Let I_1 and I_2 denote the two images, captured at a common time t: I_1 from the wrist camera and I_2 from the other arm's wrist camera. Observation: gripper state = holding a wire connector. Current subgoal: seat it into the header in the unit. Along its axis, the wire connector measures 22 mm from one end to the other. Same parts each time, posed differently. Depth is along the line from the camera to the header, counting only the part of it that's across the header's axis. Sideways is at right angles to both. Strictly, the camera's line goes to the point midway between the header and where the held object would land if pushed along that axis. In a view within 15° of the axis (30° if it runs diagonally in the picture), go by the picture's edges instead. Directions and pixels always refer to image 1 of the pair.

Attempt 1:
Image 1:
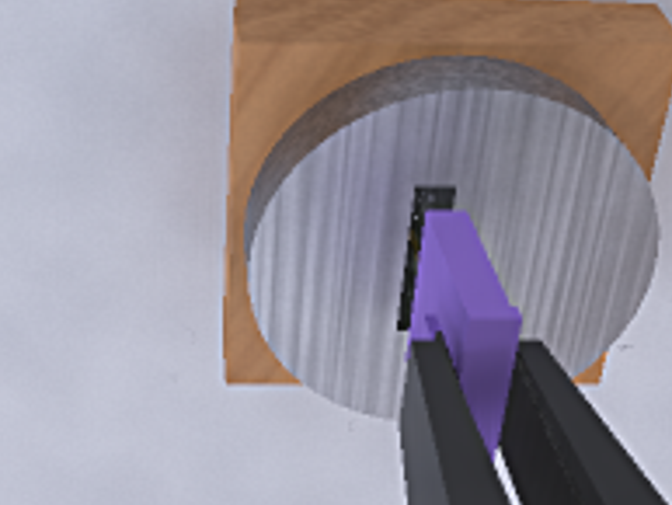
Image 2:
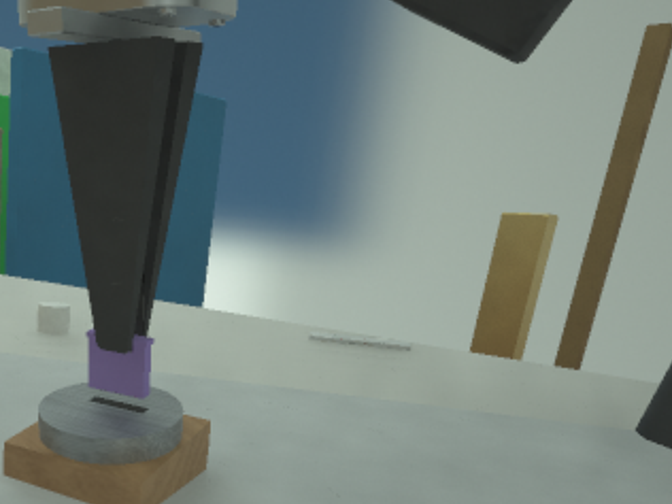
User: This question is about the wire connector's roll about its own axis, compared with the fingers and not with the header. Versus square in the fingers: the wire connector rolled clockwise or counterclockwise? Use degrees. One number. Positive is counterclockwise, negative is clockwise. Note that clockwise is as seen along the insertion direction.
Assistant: 0

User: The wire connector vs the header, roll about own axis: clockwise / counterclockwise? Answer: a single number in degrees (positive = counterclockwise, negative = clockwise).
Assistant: 0

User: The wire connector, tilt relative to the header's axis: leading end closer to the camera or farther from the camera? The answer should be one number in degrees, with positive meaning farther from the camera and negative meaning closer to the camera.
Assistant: 0

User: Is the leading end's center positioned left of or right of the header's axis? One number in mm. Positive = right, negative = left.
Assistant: 0.0
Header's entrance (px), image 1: (425, 261)
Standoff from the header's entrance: 5.4 mm

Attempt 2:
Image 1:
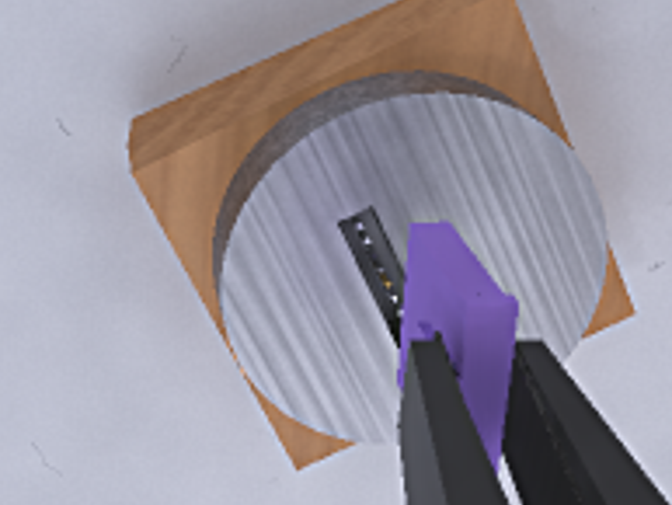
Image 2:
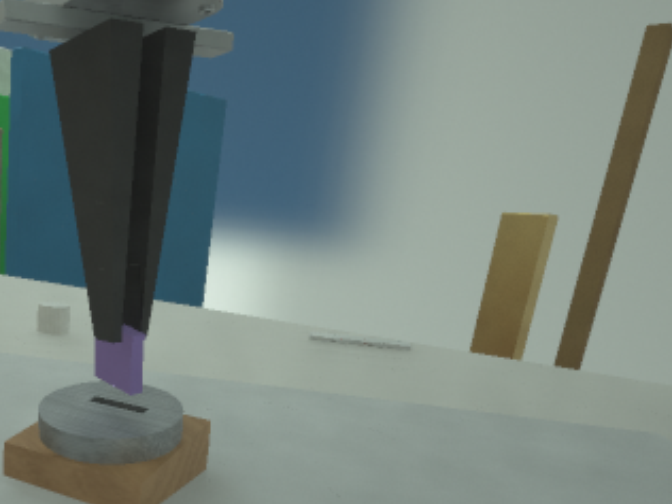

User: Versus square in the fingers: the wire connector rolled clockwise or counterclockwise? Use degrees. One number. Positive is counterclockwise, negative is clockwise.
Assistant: 0

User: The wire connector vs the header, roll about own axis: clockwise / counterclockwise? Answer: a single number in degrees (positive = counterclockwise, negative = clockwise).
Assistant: -26

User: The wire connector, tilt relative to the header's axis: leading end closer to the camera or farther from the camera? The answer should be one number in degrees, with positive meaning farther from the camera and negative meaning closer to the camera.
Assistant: 0

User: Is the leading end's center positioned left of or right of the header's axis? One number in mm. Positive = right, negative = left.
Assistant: 2.4
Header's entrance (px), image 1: (387, 282)
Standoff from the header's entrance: 9.0 mm

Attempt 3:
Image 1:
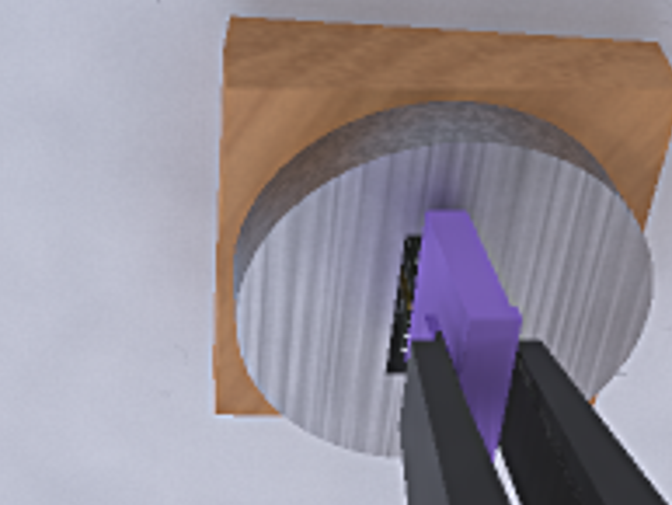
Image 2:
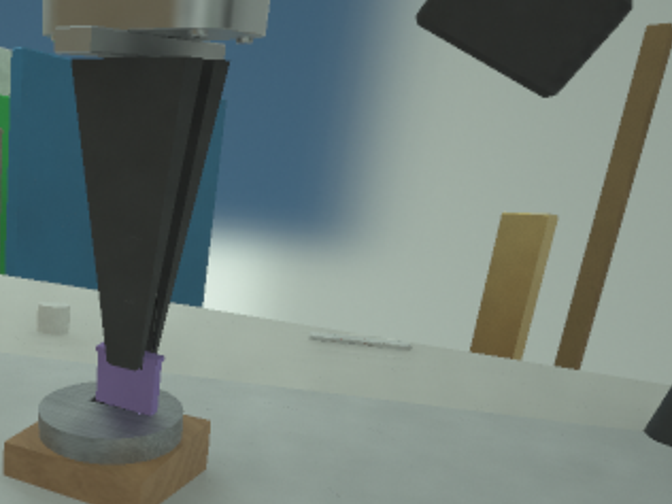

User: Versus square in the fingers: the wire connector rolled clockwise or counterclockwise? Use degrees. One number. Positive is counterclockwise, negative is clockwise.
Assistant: 0

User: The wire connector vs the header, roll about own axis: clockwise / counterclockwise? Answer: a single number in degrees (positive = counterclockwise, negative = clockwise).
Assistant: 0

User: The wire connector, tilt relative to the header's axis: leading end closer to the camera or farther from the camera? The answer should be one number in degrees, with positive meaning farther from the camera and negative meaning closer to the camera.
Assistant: 3

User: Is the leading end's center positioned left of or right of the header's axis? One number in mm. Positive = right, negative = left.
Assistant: 3.1
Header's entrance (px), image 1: (415, 307)
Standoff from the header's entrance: 0.9 mm

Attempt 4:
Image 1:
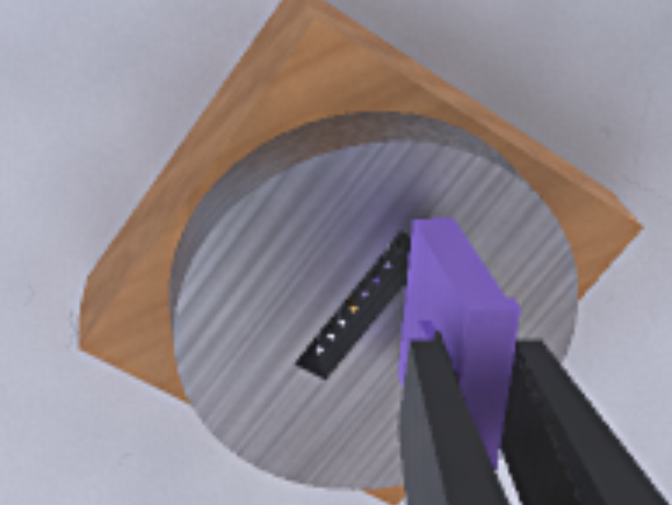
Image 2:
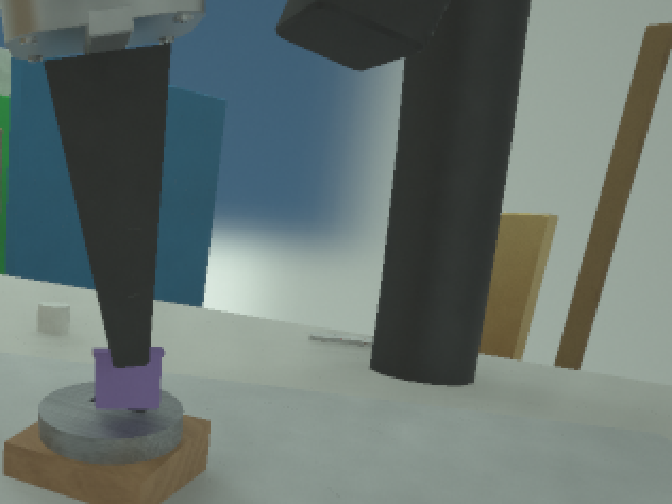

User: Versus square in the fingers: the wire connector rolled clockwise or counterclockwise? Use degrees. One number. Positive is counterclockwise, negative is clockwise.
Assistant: 0

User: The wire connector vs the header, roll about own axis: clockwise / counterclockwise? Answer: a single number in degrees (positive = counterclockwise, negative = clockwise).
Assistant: 33

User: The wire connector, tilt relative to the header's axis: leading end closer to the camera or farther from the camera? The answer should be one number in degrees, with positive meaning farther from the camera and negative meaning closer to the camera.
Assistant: 0

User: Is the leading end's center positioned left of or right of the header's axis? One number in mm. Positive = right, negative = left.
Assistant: 7.7
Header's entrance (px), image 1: (362, 307)
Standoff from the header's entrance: 2.2 mm

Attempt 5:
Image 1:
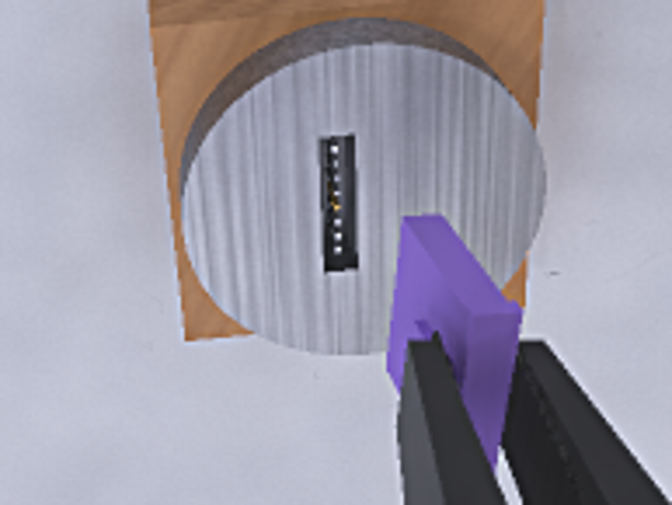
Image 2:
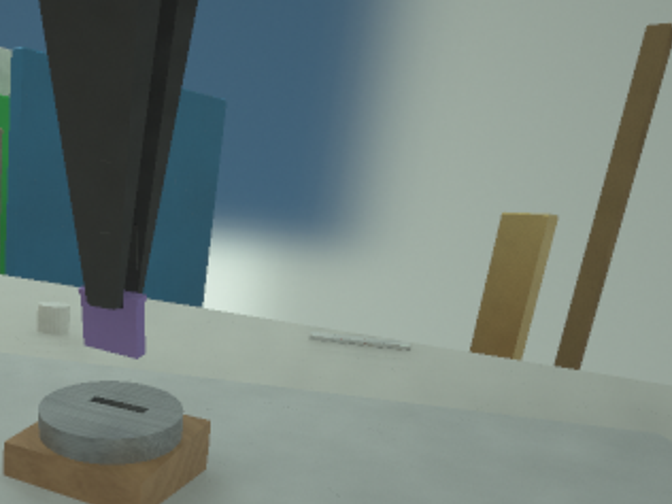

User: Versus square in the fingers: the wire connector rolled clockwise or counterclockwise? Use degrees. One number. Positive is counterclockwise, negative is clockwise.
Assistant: 0

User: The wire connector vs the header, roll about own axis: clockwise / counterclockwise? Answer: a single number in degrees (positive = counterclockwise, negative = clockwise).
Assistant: -6

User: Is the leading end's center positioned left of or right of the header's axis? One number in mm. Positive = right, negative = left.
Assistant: 5.1
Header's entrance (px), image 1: (338, 205)
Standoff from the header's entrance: 23.1 mm

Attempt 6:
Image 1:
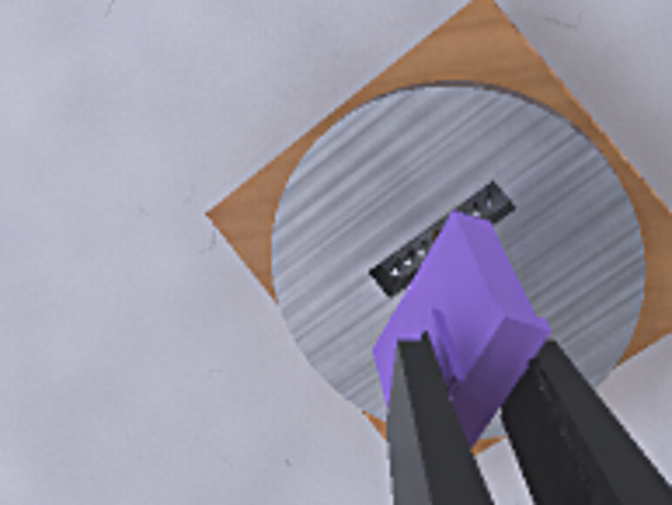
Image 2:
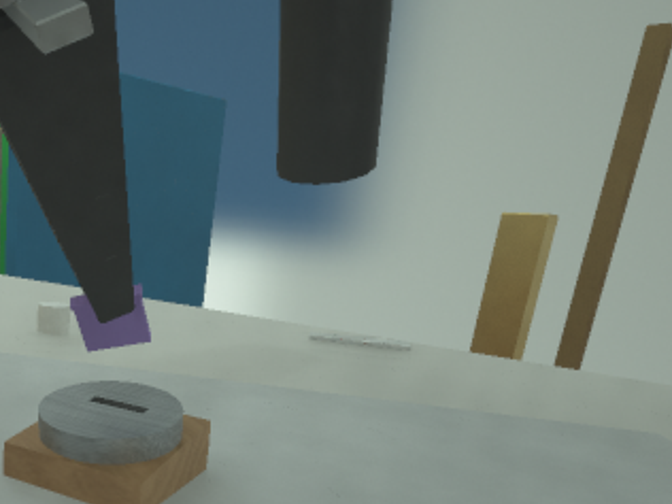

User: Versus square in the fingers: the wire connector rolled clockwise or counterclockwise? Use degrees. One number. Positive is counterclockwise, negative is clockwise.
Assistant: -20

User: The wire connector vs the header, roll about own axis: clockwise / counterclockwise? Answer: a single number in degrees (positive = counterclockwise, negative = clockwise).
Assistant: 26

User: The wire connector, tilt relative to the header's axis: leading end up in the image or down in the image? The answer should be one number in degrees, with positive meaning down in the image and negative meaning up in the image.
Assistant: -20

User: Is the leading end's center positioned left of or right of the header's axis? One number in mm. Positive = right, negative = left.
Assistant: -0.1
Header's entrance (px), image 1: (440, 240)
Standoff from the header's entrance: 24.1 mm
